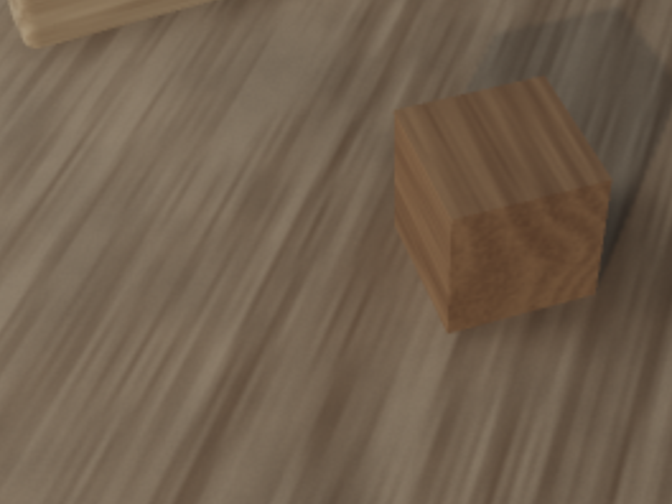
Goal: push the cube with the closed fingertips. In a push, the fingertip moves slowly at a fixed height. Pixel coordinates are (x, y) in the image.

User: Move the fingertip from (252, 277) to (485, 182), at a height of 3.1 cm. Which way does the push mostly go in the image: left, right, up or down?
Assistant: right

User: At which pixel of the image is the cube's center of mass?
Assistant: (496, 203)

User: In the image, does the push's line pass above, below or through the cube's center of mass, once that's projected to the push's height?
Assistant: Through it

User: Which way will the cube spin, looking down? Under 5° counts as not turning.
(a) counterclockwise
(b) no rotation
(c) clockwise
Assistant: b
